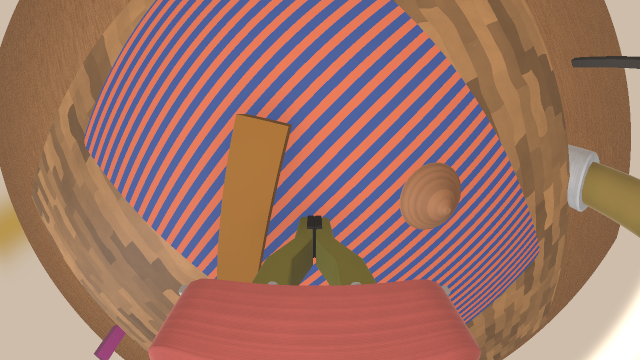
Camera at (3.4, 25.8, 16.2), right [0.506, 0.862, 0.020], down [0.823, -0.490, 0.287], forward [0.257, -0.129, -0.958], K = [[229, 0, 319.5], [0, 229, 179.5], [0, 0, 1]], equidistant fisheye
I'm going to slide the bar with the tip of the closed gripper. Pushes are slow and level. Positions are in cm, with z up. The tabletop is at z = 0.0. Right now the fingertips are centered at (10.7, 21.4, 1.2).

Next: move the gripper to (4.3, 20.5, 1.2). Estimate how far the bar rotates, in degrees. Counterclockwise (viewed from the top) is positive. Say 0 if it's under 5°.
22

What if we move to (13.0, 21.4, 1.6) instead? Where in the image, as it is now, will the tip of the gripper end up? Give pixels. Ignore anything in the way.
(330, 256)

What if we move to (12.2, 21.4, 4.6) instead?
(326, 273)
